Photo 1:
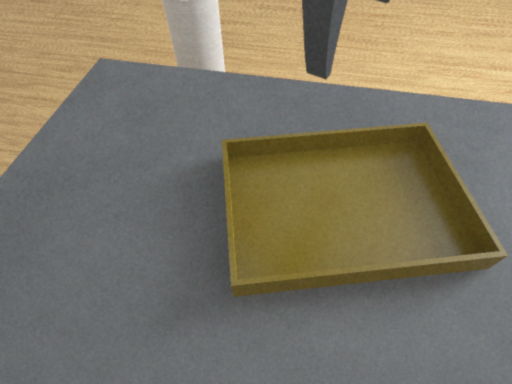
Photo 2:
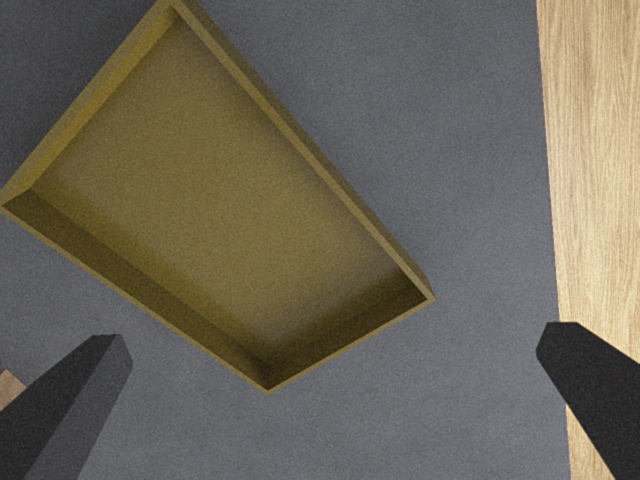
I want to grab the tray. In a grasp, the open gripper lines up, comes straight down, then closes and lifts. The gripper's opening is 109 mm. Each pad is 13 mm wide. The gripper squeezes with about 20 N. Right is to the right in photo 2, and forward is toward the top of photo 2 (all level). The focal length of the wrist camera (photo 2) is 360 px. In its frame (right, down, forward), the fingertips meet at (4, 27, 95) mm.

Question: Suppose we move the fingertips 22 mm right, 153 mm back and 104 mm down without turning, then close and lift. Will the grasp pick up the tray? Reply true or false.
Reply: false
